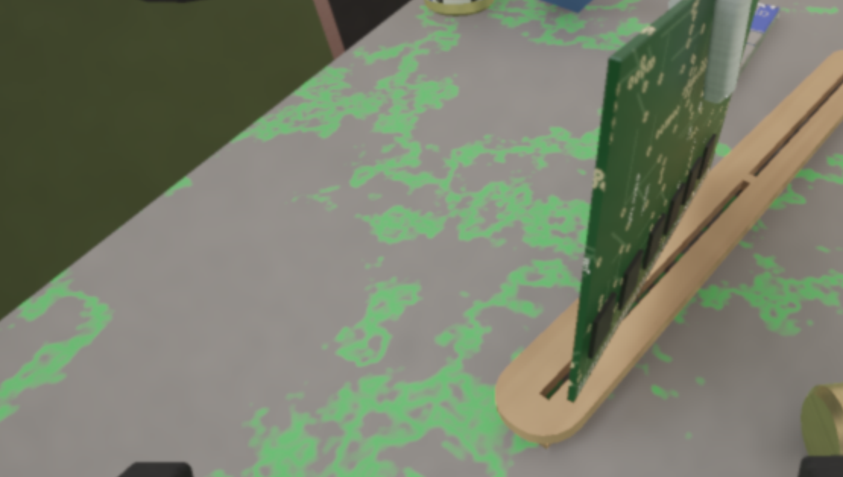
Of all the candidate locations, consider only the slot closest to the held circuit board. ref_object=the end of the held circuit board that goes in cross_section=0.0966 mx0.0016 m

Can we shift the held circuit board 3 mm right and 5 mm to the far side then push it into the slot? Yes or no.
No. Tilt the held circuit board's top 4.8° left and 5.0° to the near side, pivoting on its bottom. Twist it 12.7° clockwise, as seen from its top. Then make that move, and push it straight in.

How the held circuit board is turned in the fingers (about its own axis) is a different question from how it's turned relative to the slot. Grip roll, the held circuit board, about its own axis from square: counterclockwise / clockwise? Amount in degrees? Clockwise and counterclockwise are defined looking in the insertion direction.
Counterclockwise, 8.5°

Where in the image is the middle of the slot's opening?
(663,269)

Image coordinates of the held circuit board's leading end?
(655,258)

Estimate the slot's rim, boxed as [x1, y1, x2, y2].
[542, 181, 749, 396]

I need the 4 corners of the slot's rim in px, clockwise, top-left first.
(740,181), (749,185), (552,396), (542,389)

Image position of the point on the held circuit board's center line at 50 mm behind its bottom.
(701,63)

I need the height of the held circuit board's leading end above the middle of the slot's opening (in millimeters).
9 mm

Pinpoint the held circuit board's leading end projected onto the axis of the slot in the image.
(666,246)

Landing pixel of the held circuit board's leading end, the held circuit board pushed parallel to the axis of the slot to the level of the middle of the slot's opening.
(652,281)
